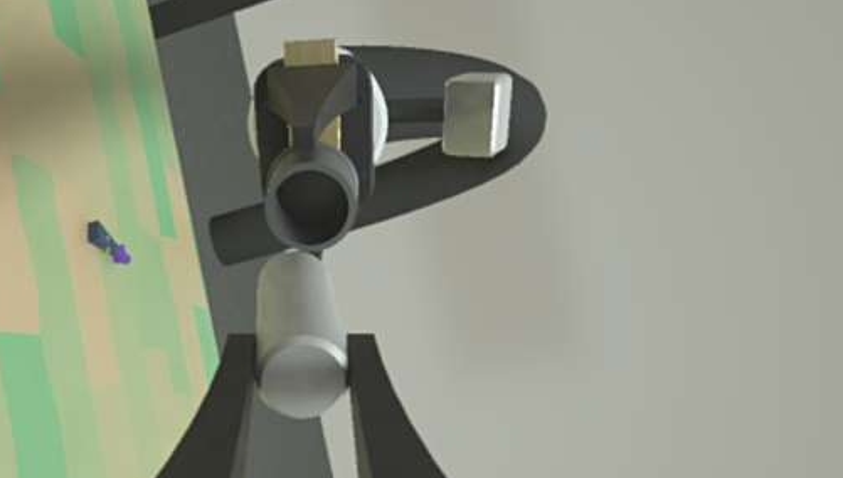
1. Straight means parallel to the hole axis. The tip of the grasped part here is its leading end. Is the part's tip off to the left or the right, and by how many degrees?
The left, 5°

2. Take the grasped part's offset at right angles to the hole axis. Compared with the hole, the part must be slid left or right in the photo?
Right

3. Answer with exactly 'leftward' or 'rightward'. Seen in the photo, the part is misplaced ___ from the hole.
leftward

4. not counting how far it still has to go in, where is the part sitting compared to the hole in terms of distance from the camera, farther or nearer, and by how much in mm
farther, 17.5 mm

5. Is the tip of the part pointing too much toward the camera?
No

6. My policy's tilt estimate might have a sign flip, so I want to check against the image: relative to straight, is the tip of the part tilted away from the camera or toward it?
The tip is tilted away from the camera.

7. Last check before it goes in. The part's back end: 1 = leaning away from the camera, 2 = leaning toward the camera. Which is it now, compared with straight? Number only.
2
